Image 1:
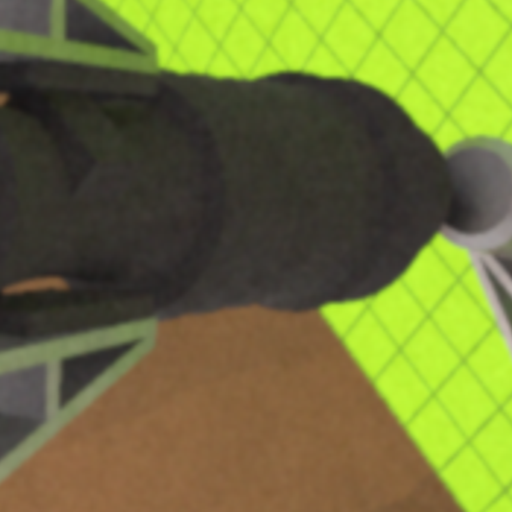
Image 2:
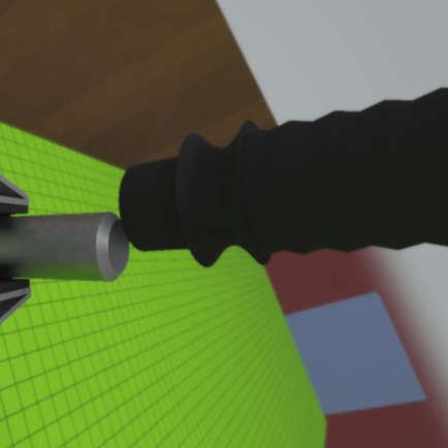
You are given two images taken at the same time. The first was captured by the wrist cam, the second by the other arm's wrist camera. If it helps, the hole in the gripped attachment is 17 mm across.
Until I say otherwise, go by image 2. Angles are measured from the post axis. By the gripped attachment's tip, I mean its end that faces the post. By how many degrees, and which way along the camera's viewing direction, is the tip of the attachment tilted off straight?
7° away from the camera
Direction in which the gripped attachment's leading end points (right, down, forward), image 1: [0.53, 0.03, 0.85]
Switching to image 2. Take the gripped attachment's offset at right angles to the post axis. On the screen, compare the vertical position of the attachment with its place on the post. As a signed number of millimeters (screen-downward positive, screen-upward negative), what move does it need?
+9 mm
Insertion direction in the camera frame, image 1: [0.57, 0.17, 0.81]
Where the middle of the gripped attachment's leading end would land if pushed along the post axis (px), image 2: [134, 208]
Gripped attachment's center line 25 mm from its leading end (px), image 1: [298, 190]
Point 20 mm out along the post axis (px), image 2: [207, 246]
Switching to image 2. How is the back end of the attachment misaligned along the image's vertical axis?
Tilted up
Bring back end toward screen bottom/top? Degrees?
Toward screen bottom, 4°
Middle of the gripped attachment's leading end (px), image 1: [382, 188]
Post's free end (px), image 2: [119, 246]
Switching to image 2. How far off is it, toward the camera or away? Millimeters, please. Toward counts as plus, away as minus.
-10 mm
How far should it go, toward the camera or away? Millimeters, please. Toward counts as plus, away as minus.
+10 mm
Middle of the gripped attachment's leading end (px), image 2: [140, 208]
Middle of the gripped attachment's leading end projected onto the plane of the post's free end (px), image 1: [387, 190]
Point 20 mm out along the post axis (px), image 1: [408, 171]
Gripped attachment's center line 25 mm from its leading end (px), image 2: [243, 195]
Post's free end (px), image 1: [472, 190]
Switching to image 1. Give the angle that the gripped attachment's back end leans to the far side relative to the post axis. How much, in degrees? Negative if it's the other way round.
-5
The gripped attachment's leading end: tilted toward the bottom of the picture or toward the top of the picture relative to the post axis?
Up
